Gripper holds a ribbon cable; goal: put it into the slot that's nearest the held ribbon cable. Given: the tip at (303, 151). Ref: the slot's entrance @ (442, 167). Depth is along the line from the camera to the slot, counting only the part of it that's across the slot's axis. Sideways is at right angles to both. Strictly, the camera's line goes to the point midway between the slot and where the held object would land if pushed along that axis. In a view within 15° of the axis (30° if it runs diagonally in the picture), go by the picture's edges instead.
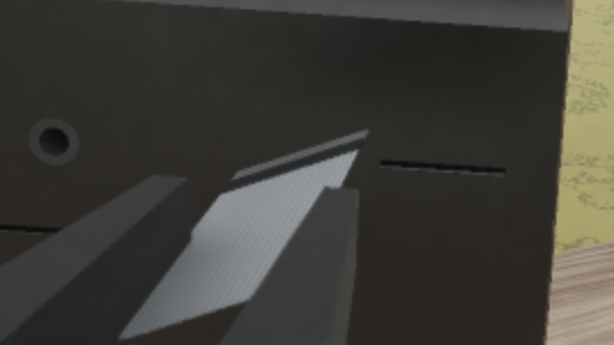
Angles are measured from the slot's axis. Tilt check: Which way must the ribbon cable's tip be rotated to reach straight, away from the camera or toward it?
The tip must be rotated 1.8° away from the camera.
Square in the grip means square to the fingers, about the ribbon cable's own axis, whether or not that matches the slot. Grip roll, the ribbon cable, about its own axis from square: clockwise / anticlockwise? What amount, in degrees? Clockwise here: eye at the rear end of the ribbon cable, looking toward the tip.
anticlockwise, 23.2°
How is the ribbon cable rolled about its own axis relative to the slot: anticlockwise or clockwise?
anticlockwise
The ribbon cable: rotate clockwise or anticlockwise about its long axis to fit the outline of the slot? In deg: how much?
clockwise, 23.1°
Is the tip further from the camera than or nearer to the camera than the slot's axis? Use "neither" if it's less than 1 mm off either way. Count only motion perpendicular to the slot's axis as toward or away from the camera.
nearer
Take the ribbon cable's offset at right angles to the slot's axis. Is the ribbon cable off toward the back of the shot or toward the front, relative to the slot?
Toward the front
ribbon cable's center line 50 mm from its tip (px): (211, 292)
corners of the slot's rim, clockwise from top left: (380, 160), (504, 169), (504, 174), (380, 166)
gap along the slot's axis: 28.2 mm
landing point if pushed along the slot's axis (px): (334, 104)
